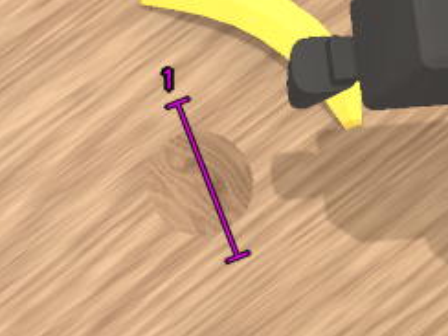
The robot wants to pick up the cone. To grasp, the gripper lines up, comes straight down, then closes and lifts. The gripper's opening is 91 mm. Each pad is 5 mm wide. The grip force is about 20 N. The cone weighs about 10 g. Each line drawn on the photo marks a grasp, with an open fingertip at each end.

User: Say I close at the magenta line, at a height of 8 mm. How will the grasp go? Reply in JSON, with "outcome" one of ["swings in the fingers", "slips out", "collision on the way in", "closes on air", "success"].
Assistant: {"outcome": "slips out"}
